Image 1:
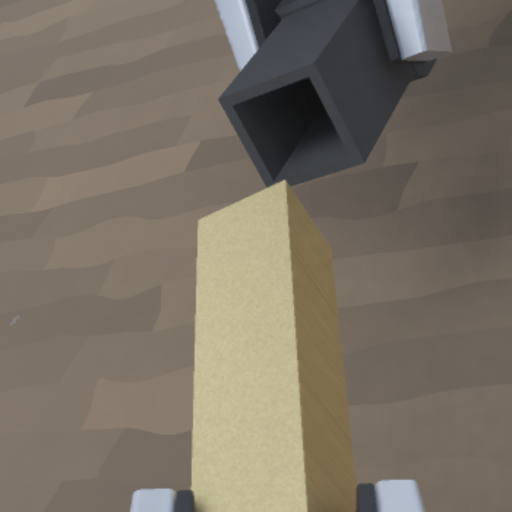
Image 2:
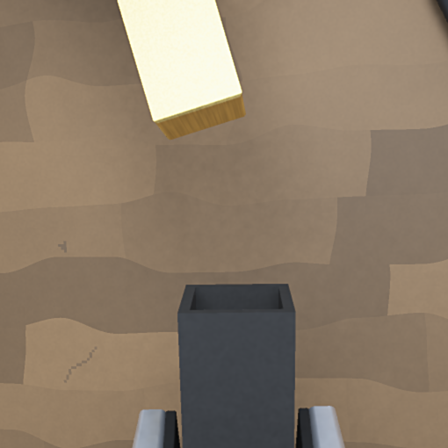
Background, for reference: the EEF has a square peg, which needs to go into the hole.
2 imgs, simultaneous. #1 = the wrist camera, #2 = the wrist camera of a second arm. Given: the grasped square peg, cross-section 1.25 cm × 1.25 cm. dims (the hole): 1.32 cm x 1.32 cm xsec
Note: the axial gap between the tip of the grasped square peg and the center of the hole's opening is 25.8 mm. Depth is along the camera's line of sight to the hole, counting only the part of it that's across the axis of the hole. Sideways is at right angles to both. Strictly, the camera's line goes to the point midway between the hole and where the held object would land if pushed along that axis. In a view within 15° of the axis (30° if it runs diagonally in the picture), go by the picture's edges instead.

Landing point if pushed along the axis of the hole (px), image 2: [207, 293]
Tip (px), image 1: [265, 232]
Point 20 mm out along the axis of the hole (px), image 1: [242, 201]
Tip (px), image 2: [203, 119]
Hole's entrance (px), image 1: [290, 131]
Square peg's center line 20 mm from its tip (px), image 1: [269, 340]
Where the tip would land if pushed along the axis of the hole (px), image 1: [325, 137]
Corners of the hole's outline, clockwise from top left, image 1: [232, 105], [309, 76], [350, 156], [273, 181]
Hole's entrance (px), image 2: [236, 297]
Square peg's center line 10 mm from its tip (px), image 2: [183, 52]
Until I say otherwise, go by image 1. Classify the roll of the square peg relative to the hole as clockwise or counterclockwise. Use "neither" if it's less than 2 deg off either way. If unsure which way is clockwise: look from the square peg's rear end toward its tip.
neither
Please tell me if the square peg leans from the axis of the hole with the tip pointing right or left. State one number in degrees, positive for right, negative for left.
-21
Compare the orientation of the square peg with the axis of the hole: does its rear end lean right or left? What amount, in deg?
21 deg right
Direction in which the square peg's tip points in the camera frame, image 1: [-0.01, -0.68, 0.73]
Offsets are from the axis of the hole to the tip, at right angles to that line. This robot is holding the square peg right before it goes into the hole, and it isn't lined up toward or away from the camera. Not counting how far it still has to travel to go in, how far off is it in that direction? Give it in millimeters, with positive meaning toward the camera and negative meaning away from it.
+2 mm
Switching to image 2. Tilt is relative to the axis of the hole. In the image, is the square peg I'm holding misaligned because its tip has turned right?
Yes
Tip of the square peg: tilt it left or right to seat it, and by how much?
Left by 16°
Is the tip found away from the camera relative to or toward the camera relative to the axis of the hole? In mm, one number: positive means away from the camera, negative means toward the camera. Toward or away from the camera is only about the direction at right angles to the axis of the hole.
3
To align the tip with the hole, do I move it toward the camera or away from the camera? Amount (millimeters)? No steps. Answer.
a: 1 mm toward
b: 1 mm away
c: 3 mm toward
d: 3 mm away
c
